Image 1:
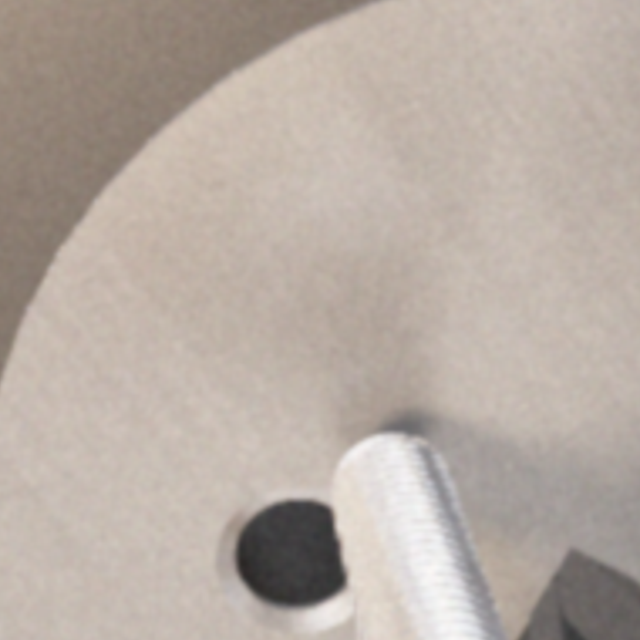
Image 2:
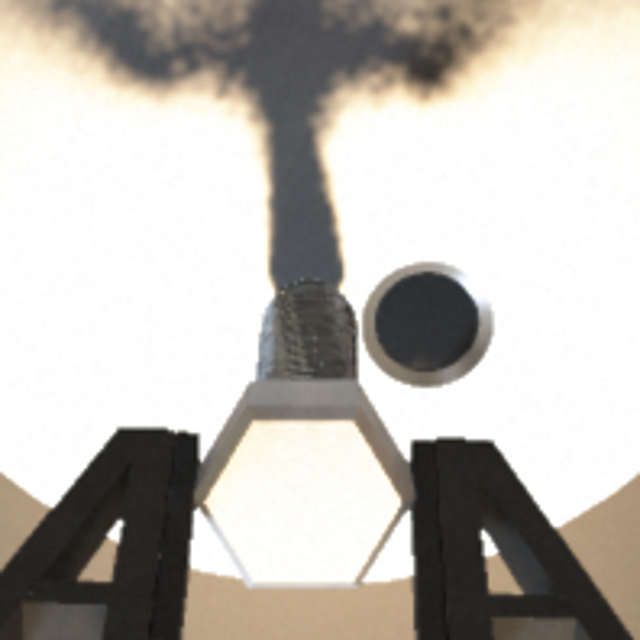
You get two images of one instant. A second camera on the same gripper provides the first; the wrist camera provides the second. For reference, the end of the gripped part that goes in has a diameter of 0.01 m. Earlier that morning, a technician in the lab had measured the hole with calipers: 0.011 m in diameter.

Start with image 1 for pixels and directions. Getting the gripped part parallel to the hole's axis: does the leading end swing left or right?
Right
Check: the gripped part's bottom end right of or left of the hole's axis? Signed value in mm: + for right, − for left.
8.2
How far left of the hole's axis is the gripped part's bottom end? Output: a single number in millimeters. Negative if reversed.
-8.2
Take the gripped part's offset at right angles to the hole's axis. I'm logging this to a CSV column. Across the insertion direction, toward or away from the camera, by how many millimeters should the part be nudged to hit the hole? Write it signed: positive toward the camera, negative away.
-9.6
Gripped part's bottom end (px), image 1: (391, 487)
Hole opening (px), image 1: (298, 560)
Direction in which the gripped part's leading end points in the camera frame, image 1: [-0.16, -0.31, 0.94]
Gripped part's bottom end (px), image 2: (309, 325)
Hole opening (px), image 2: (427, 325)
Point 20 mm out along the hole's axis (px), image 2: (439, 390)
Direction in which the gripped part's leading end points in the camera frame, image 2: [-0.02, -0.29, 0.96]
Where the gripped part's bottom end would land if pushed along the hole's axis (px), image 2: (308, 302)
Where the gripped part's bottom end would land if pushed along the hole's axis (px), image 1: (385, 450)
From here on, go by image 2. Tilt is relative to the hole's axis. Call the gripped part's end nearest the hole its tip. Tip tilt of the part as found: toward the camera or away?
As found, the tip is tilted 3° away from the camera.
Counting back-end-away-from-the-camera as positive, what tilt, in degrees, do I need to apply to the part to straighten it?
3 degrees
